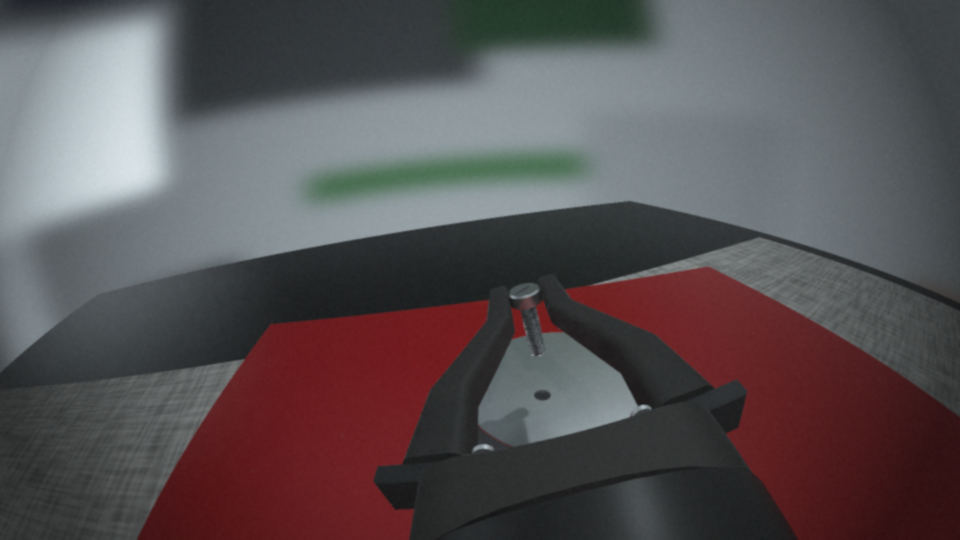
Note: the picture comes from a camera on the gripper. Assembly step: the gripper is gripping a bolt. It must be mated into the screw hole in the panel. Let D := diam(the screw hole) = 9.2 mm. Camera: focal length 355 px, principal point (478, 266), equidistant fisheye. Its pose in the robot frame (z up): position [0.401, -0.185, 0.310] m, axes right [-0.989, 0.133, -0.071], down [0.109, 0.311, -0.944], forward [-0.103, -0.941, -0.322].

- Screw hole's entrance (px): (542, 395)
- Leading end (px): (538, 352)
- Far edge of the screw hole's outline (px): (542, 389)
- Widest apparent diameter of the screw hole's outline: 17 px
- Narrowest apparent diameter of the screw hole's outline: 11 px
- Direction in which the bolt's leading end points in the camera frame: [0.26, 0.91, 0.31]
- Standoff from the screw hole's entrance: 0.0289 m
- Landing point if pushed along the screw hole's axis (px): (537, 396)
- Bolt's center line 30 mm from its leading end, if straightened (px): (538, 298)

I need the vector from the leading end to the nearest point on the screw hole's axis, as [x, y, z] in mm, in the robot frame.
[-2.9, -0.2, 0.0]

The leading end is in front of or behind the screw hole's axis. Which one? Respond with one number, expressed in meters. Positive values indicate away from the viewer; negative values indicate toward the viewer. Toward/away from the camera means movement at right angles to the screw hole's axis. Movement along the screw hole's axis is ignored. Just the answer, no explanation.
-0.0011

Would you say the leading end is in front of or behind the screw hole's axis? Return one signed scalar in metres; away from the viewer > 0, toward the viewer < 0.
-0.0011

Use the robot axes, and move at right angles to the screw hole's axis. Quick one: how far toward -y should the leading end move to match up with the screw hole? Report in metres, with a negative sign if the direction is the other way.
+0.0002

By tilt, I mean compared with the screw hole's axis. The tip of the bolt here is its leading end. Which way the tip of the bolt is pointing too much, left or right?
It points too much to the right.

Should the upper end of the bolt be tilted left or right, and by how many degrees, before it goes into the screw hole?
Right, 11 degrees

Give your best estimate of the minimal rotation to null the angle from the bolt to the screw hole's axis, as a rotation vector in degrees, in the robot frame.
[-1, -11, 0]

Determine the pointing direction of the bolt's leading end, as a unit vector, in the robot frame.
[-0.19, 0.03, -0.98]

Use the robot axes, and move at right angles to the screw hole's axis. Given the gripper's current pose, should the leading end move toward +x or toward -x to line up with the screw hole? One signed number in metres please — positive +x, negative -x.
-0.0029
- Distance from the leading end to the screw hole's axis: 0.0029 m
